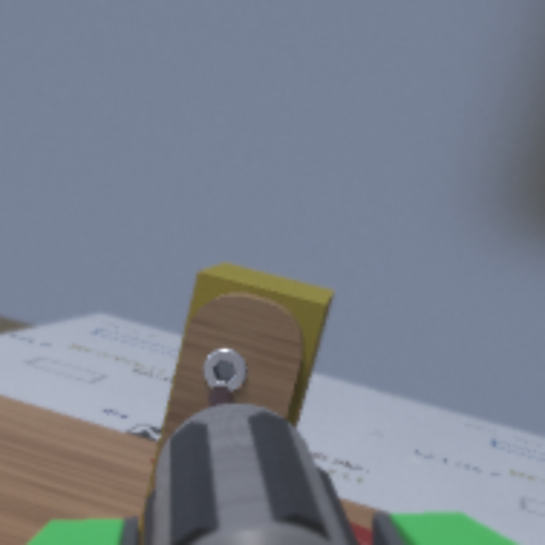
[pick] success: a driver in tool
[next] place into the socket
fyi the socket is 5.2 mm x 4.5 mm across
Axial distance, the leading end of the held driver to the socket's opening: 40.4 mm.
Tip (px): (220, 396)
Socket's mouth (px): (224, 371)
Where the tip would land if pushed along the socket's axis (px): (248, 364)
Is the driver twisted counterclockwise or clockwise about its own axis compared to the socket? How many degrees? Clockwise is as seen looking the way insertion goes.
Unclear from this view: probably between 13° clockwise and 19° counterclockwise. I'd look again from closer, or from another side.
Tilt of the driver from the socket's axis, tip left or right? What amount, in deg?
Left, 11°
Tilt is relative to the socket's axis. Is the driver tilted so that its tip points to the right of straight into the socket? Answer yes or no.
no
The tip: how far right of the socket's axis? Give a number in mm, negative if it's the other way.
+5.2
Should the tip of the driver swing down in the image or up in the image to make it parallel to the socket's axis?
Down
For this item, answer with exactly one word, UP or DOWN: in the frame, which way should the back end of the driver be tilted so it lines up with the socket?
UP
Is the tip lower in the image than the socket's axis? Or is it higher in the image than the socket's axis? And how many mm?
Higher, 1.7 mm
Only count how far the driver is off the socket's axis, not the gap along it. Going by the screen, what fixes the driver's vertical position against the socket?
Bring it lower
